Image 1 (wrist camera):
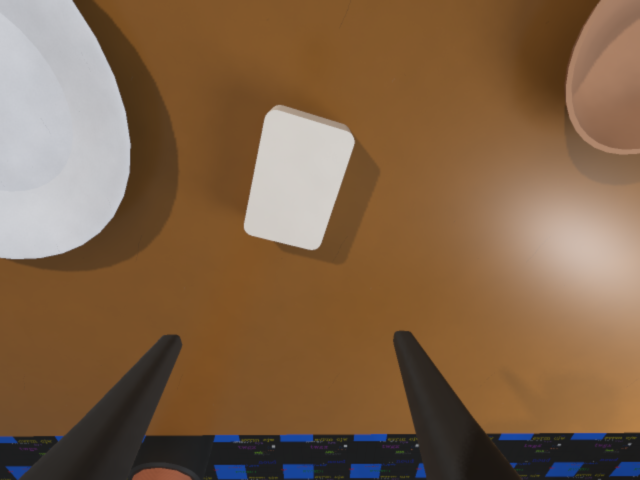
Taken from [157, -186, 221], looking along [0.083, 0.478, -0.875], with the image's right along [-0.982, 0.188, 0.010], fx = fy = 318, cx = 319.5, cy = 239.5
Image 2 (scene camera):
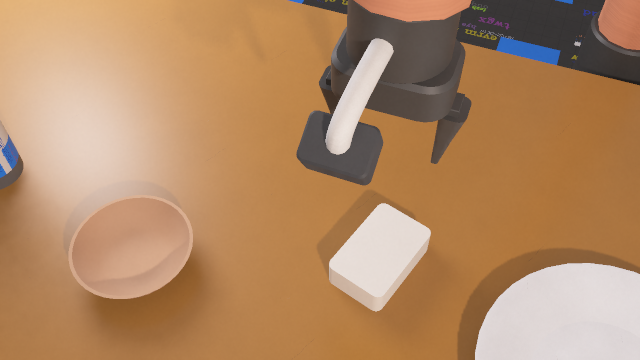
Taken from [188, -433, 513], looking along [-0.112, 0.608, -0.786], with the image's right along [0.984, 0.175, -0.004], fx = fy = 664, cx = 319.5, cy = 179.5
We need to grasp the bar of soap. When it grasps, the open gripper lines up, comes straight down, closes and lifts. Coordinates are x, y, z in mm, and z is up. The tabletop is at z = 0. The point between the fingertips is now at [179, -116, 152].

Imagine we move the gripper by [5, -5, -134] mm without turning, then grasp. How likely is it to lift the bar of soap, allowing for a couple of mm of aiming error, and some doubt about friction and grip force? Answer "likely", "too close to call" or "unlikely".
likely

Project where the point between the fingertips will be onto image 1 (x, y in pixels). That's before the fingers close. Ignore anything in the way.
[295, 182]

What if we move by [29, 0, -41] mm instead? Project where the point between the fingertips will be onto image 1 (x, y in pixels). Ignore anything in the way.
[227, 274]

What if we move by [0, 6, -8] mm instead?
[293, 333]

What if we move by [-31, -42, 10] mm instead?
[385, 207]

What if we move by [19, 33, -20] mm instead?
[264, 365]
